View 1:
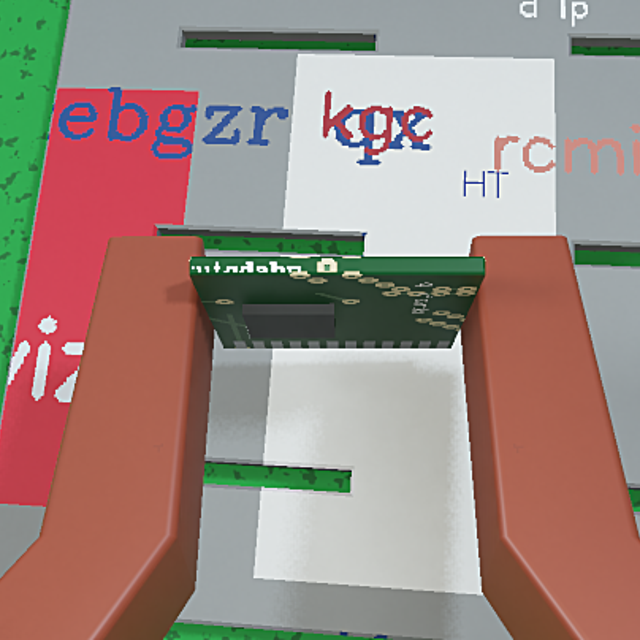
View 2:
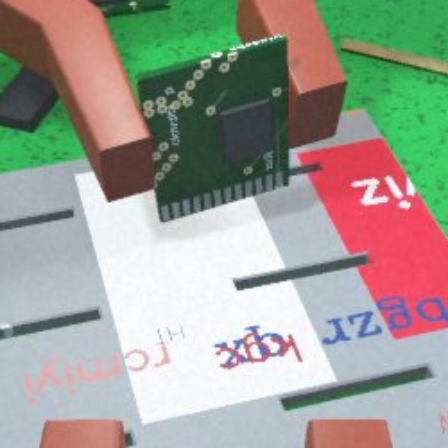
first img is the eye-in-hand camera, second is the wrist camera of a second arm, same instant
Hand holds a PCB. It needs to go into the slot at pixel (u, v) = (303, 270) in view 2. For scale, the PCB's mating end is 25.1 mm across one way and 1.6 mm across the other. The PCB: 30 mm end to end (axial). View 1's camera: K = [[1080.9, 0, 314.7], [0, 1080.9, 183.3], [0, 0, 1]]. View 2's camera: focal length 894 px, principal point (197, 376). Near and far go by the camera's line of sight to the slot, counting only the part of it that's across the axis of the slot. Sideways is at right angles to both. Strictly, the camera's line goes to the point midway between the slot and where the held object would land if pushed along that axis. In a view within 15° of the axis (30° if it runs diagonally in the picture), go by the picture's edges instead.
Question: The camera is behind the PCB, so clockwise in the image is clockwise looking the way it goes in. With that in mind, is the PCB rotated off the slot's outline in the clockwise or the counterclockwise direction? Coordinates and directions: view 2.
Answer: It's rotated off in the counterclockwise direction.
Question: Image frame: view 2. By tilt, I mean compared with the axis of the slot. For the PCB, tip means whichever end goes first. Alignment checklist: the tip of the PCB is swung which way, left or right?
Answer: right
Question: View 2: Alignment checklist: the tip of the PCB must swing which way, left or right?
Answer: left
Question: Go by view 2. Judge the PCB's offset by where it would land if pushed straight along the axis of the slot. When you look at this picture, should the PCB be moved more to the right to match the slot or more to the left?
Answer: right
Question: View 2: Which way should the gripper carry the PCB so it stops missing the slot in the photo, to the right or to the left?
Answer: It should carry it to the right.
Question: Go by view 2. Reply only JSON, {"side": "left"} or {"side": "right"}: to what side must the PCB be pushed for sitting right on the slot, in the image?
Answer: {"side": "right"}
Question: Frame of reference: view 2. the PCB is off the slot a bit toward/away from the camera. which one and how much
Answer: away, 9.3 mm
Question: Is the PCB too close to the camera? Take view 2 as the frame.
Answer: No.
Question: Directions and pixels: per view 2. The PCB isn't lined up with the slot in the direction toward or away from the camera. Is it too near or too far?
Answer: Too far
